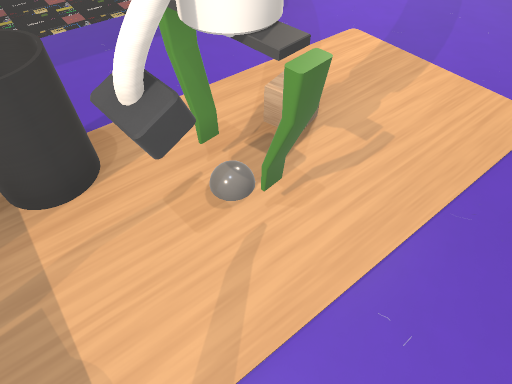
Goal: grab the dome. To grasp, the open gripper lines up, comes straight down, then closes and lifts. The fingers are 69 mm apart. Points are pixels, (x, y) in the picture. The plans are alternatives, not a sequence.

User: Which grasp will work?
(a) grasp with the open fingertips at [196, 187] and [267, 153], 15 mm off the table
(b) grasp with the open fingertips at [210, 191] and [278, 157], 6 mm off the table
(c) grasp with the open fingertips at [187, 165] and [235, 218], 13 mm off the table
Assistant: (b)
